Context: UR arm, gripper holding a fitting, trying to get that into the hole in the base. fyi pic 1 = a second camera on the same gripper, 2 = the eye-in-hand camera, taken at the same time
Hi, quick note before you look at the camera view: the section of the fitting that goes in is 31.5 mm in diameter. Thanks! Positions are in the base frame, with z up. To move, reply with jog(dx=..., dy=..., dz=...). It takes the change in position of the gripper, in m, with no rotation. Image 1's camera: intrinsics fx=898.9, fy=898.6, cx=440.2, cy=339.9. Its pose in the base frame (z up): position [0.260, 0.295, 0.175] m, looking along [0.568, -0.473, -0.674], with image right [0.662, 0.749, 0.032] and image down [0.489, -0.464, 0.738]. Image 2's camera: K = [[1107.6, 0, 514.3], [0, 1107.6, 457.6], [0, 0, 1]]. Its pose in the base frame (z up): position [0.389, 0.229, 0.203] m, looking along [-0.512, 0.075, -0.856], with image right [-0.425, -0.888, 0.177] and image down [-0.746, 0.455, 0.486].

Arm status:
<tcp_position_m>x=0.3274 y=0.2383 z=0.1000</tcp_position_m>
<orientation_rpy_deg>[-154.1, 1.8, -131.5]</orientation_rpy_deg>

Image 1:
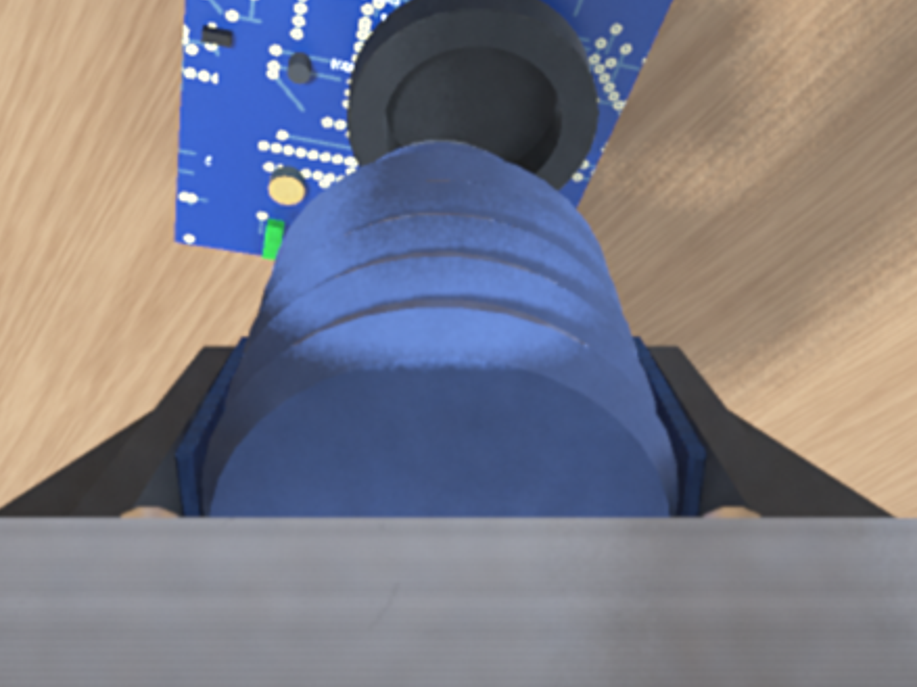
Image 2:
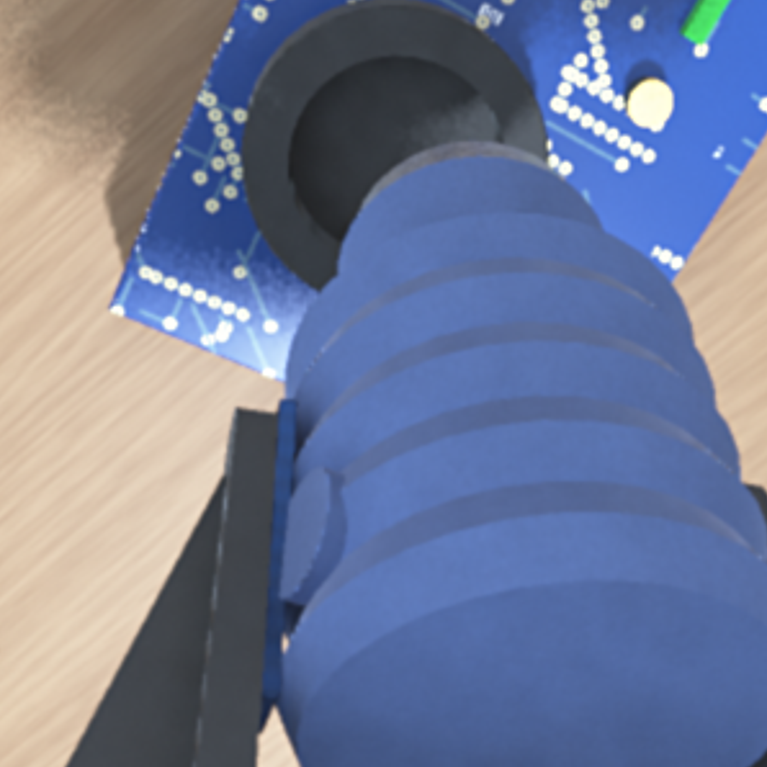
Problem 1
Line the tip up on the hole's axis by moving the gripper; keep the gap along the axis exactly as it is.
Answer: jog(dx=0.0049, dy=0.0052, dz=0.0000)
